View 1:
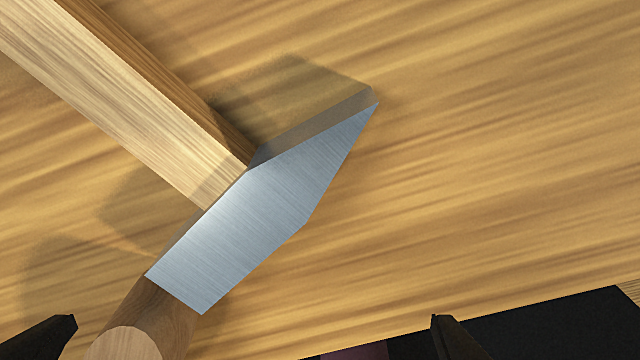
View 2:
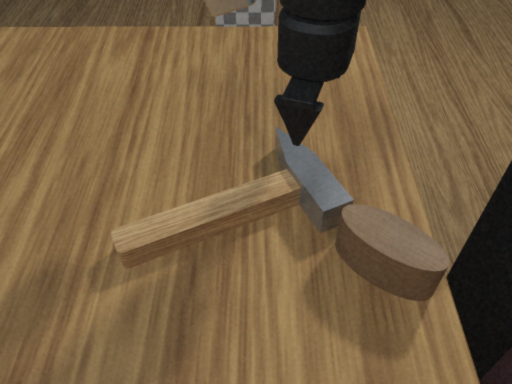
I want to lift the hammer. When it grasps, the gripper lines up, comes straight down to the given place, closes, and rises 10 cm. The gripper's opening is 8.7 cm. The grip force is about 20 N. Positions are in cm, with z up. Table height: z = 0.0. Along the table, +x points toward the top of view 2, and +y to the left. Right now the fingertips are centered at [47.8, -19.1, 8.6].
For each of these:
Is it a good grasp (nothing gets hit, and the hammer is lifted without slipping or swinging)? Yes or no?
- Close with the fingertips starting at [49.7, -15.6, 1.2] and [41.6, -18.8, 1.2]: Yes
